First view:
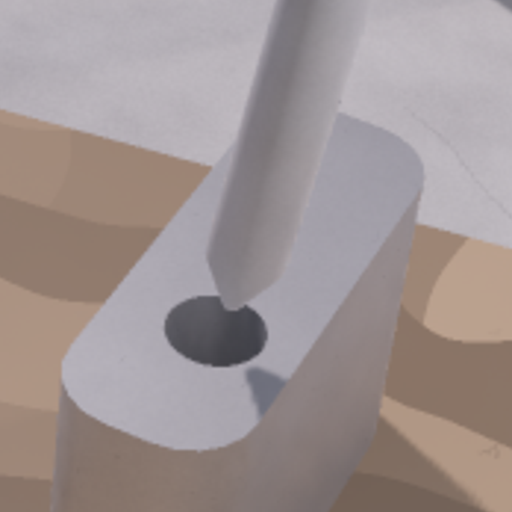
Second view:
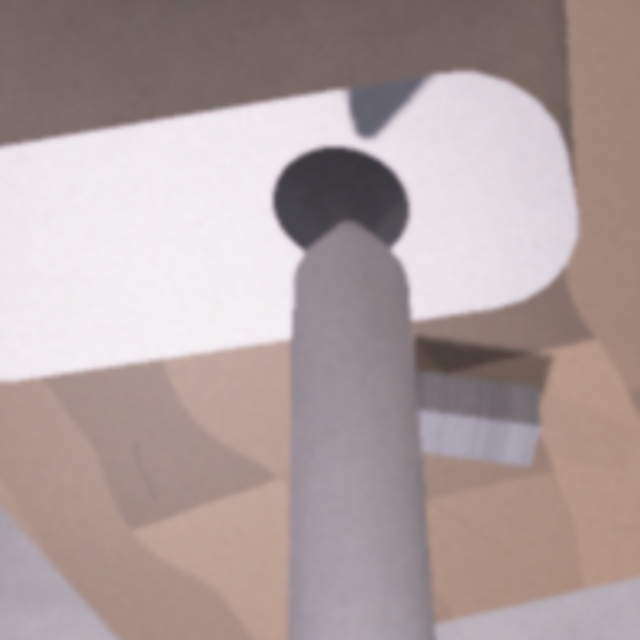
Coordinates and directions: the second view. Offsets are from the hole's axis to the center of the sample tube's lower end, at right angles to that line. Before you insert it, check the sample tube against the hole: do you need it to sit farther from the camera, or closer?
Farther

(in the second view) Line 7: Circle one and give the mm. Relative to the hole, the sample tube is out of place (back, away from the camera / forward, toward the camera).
Forward, toward the camera, 3 mm

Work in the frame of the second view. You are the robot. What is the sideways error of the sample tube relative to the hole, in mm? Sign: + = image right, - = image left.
+1 mm

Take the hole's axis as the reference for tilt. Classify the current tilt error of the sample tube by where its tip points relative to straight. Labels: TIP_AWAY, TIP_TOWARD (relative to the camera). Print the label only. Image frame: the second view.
TIP_AWAY

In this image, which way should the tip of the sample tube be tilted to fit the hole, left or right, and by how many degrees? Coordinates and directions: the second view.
Right, 2 degrees
